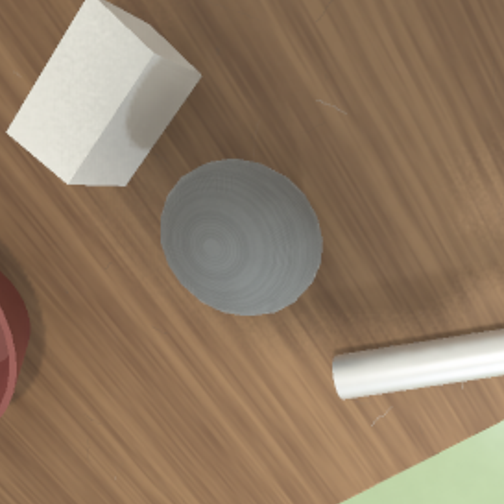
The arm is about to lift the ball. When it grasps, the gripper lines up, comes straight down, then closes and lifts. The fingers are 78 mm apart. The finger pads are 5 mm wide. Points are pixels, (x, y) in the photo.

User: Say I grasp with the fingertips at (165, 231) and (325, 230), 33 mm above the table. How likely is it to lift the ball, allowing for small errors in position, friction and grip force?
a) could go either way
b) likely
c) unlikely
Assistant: b
